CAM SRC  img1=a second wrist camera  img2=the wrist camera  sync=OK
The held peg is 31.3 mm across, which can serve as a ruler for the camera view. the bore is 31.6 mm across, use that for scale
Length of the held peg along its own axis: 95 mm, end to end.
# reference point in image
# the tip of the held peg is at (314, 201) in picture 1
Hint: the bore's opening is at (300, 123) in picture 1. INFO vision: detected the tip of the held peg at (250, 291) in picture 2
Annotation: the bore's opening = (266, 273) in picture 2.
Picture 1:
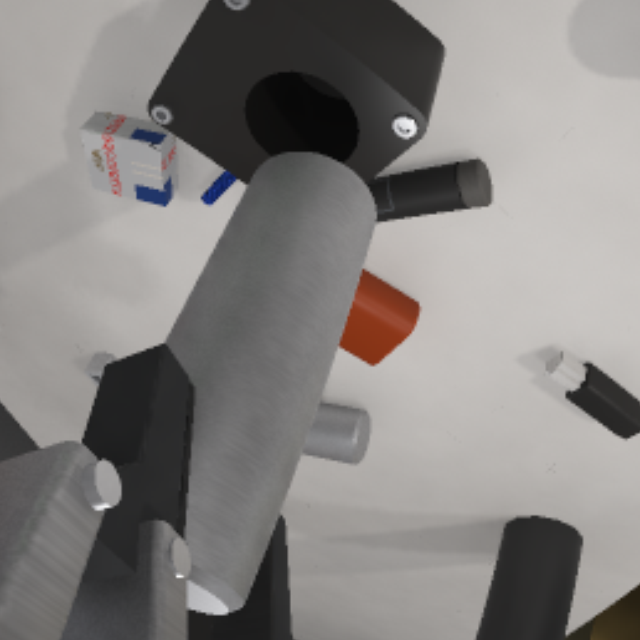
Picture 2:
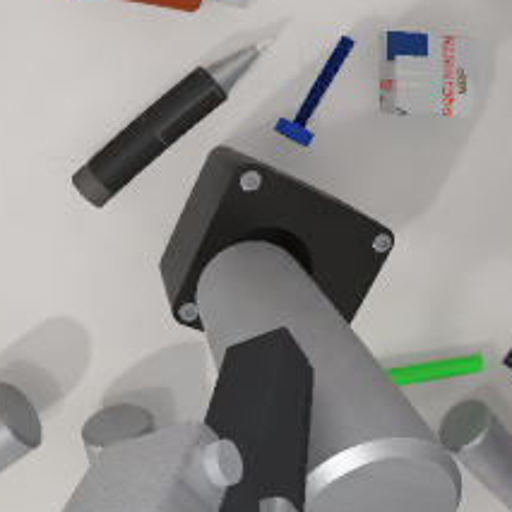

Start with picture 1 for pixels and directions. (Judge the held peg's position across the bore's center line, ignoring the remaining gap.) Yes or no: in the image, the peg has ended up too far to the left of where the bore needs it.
No
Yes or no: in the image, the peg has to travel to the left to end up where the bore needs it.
Yes
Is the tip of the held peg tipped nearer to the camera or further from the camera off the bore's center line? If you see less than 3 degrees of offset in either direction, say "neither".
neither
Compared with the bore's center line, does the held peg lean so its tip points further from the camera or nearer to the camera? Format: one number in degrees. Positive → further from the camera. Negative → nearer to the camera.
1
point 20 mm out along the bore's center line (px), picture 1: (277, 164)
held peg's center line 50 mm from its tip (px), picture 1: (246, 361)
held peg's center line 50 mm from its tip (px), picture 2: (297, 379)
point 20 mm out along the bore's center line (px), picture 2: (283, 294)
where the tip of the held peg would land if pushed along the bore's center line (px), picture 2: (232, 265)
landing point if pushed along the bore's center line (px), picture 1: (338, 147)
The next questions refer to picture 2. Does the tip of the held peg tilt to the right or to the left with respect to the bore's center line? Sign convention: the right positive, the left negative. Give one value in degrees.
2
